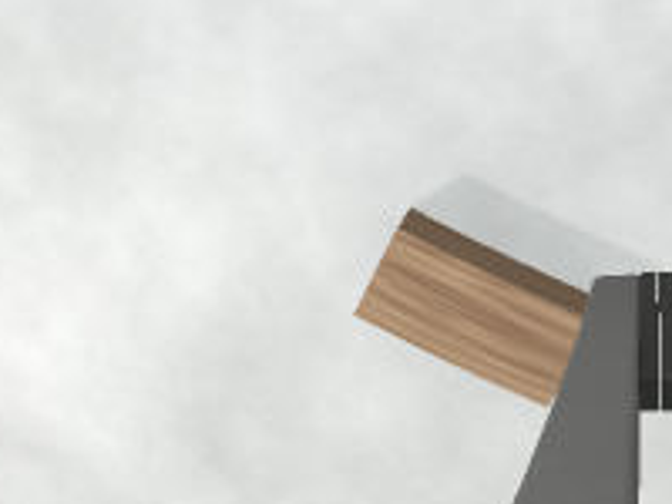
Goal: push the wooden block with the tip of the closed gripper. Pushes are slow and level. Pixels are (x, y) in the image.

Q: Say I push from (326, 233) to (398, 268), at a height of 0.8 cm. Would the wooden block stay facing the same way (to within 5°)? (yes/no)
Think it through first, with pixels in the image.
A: In the image, it goes mostly right.
The center of mass is at (477, 308).
The push's line passes through the center of mass.
Pushing right, through the center of mass, slides it with almost no turn.
Answer: yes
